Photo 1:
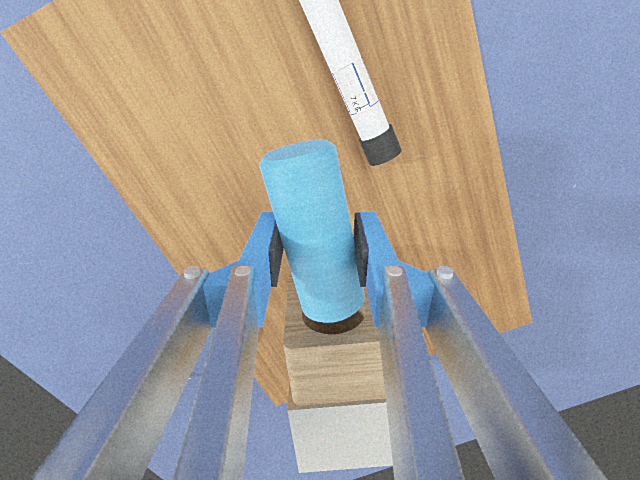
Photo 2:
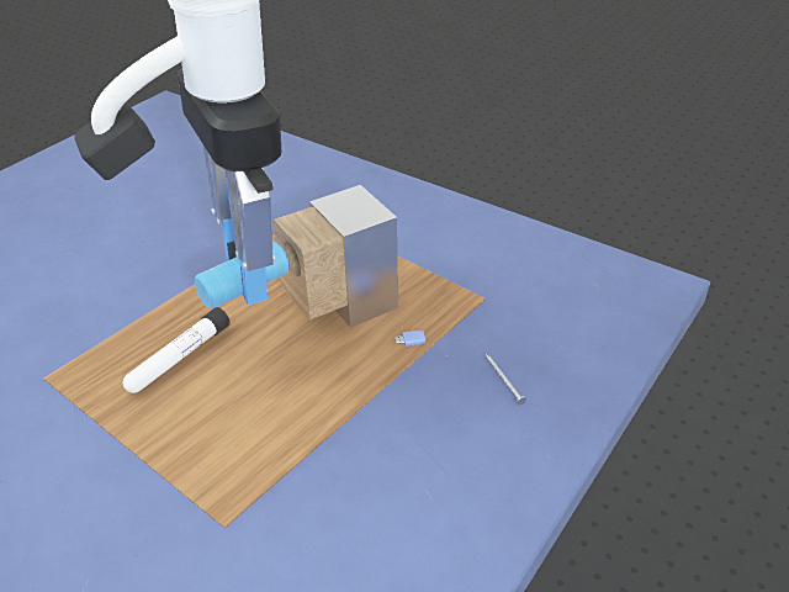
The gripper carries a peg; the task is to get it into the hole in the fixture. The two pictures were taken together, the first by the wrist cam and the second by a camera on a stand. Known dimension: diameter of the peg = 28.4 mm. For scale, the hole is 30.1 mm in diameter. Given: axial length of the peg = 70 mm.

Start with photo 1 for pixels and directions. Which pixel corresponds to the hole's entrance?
[333, 311]
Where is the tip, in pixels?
[333, 303]
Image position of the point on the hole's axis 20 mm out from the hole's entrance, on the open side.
[330, 276]
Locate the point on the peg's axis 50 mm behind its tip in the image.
[308, 201]
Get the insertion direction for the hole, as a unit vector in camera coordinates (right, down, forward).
[0.08, 0.90, 0.44]
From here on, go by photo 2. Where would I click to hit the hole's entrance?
[292, 259]
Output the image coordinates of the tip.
[280, 256]
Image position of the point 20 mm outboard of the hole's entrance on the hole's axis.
[269, 267]
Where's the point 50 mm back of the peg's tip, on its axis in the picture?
[226, 282]
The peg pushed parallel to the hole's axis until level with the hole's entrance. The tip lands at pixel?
[291, 252]
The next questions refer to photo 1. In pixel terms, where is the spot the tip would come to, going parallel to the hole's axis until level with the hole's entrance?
[335, 319]
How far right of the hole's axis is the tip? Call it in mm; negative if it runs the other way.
+0.6
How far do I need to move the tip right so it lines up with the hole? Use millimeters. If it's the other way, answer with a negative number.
-0.6
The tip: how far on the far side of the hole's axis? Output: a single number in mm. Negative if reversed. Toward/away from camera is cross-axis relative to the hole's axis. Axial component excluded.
-5.8
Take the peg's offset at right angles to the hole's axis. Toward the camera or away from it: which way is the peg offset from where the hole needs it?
Toward
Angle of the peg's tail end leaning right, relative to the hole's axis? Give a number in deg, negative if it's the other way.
-7
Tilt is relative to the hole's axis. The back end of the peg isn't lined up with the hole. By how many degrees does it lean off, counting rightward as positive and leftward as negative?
-7°
